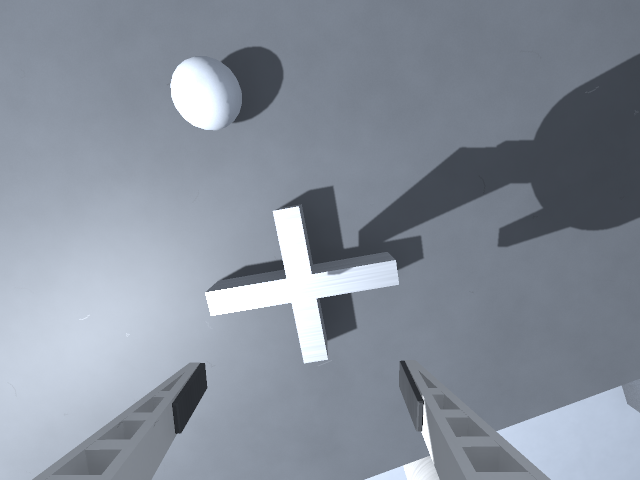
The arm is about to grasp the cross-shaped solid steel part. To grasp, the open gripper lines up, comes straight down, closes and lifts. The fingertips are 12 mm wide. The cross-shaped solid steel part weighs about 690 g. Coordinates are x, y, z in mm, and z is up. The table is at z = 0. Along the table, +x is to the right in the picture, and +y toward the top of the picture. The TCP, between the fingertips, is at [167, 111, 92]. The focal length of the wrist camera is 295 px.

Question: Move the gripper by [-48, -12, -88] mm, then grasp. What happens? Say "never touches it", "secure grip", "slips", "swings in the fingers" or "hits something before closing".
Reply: hits something before closing
